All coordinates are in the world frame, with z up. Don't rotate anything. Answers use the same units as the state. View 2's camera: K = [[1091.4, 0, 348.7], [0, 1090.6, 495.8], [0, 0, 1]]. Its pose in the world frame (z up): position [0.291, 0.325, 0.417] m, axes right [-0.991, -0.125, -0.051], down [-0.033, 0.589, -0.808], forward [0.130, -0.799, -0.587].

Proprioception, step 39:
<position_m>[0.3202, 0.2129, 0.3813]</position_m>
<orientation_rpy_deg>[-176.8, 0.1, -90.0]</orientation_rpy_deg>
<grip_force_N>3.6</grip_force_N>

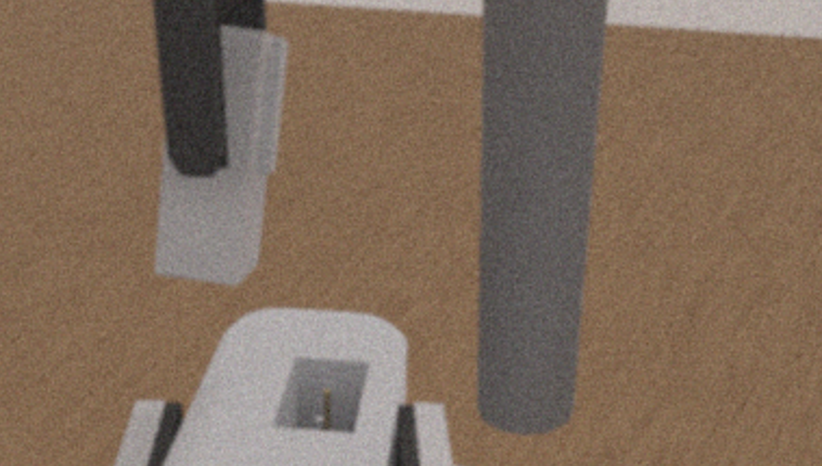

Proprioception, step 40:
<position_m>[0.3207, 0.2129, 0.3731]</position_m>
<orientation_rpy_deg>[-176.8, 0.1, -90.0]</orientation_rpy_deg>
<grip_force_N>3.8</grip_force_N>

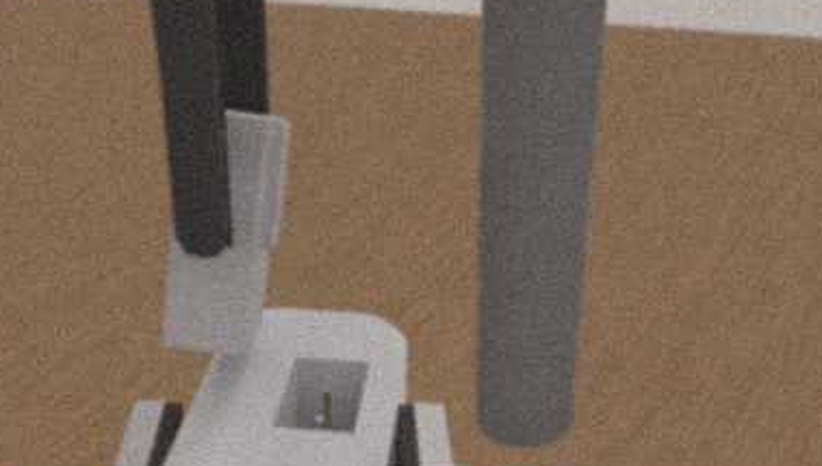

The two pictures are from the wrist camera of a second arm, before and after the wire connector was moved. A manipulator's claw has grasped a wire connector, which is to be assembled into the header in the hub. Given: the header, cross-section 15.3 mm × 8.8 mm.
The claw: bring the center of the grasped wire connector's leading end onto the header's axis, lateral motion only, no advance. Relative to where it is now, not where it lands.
[-0.0128, 0.0037, -0.0007]
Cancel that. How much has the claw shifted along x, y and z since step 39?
[0.0005, 0.0000, -0.0082]
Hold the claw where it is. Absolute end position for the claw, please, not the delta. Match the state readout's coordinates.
[0.3207, 0.2129, 0.3731]
